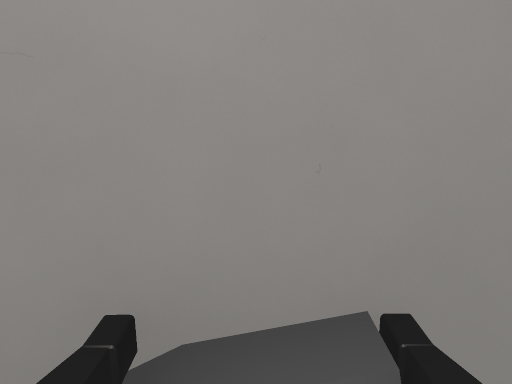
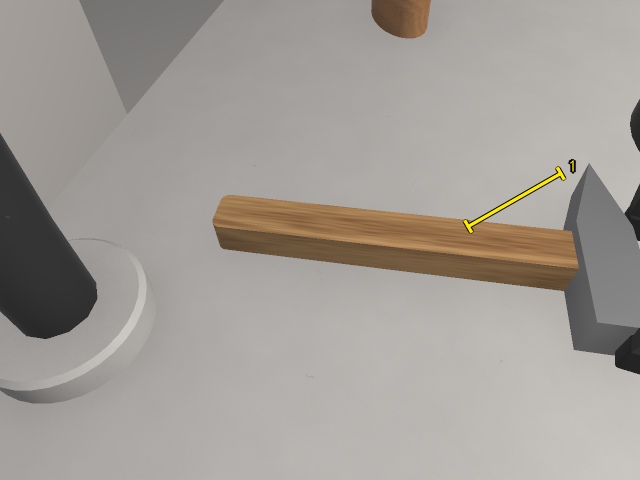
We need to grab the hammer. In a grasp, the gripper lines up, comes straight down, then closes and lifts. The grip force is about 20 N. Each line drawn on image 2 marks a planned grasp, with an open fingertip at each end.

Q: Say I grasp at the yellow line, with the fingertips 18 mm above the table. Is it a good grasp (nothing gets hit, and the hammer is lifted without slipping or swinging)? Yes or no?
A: No
